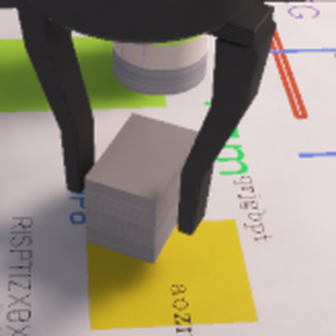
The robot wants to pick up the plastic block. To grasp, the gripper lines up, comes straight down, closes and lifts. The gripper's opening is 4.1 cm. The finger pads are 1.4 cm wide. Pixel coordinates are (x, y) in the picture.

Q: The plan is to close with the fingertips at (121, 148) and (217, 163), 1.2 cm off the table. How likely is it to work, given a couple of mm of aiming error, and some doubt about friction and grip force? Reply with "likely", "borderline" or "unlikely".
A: borderline
